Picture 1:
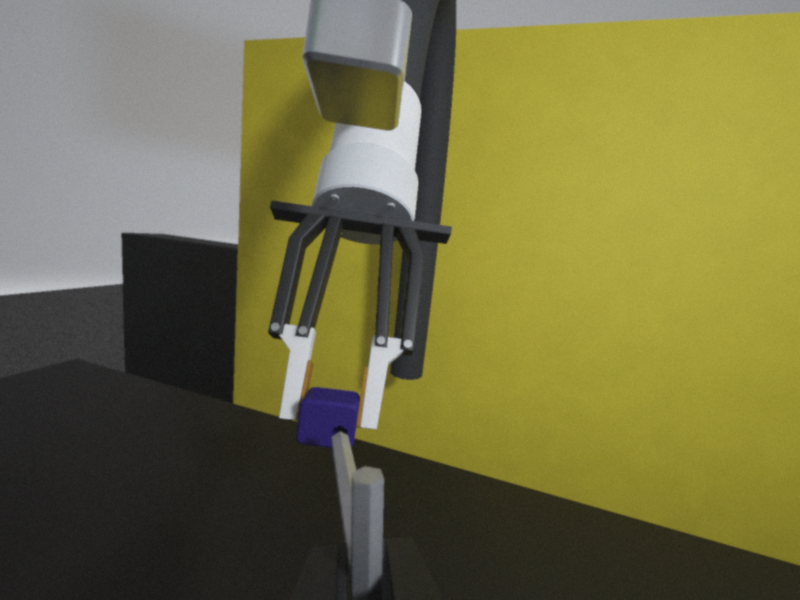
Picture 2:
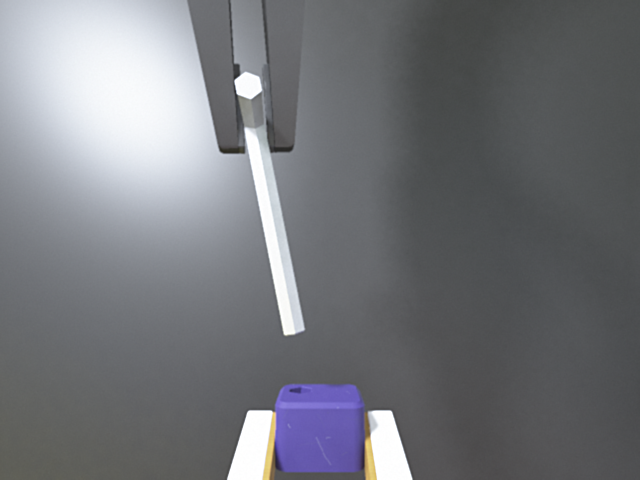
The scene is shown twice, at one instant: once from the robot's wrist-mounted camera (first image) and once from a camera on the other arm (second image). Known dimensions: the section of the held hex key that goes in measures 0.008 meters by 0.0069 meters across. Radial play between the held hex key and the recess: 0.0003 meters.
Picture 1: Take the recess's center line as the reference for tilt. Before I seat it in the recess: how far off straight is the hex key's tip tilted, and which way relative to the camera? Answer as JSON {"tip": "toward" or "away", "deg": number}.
{"tip": "away", "deg": 3}

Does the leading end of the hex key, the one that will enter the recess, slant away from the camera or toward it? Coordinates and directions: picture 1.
away

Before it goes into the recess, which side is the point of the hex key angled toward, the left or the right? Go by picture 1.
It's angled toward the left.

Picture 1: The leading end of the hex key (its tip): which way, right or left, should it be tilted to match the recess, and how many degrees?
Right, 11°

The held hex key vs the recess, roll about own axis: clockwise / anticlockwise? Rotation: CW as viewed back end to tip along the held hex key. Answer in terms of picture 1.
anticlockwise

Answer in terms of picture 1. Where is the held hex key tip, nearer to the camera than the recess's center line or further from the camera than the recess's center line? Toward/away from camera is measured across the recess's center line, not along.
nearer

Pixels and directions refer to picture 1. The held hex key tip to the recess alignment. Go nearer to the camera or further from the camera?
further
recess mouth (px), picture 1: (339, 434)
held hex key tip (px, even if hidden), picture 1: (339, 439)
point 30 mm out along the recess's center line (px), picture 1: (330, 466)
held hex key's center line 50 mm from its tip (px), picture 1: (353, 513)
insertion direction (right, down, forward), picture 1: [-0.04, -0.09, 1.00]
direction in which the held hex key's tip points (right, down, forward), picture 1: [-0.24, -0.08, 0.97]
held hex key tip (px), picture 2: (294, 332)
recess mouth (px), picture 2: (300, 389)
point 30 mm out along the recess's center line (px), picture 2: (301, 304)
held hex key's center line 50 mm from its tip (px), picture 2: (267, 191)
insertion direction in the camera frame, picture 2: [0.00, 0.99, -0.11]
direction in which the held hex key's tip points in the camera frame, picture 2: [0.20, 0.98, -0.07]
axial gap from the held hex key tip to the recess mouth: 21 mm
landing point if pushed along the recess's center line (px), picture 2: (294, 396)
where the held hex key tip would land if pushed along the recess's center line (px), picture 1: (344, 420)

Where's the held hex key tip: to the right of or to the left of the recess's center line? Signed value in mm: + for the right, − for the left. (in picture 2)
-2

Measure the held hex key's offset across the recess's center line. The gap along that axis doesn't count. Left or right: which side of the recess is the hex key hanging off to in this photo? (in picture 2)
left
